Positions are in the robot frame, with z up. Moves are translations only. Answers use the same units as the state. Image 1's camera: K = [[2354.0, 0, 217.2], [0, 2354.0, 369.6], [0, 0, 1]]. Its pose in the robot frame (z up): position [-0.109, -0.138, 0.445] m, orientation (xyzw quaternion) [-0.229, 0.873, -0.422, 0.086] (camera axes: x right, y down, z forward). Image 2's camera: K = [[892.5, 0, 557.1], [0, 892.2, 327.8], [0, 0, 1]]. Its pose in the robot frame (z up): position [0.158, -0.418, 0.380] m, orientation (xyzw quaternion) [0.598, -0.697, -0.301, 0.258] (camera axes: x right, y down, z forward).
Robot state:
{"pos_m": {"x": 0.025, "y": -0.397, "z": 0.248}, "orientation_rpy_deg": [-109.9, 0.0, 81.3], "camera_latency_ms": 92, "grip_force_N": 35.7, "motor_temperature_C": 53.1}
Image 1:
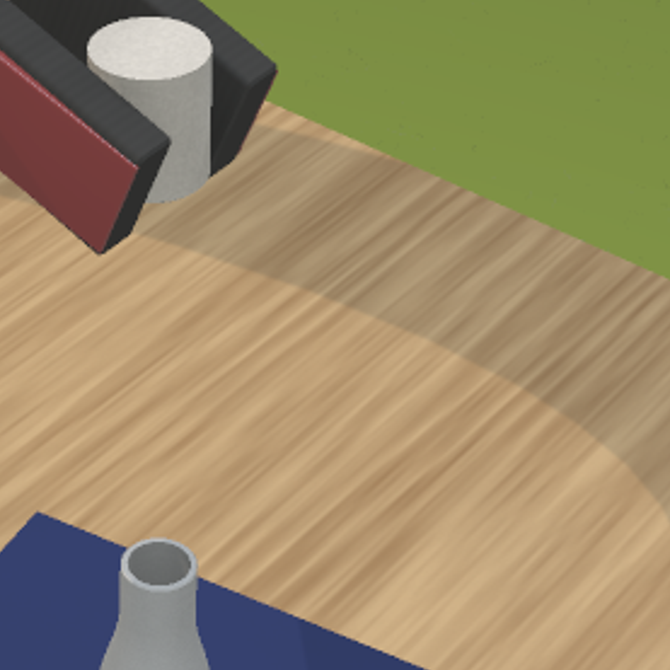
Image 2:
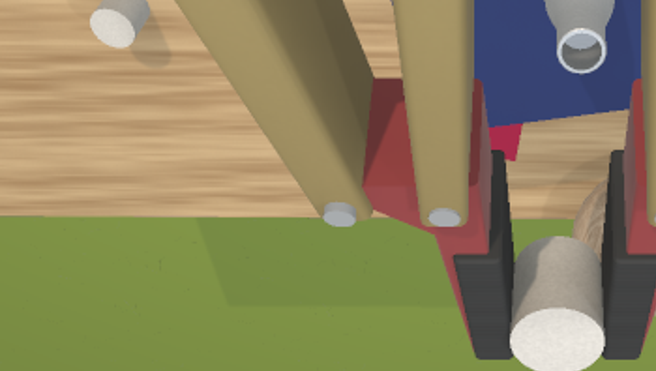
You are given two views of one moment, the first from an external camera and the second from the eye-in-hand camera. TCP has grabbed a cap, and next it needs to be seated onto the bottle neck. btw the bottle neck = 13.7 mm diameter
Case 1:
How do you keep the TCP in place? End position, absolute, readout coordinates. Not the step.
{"x": 0.025, "y": -0.397, "z": 0.248}
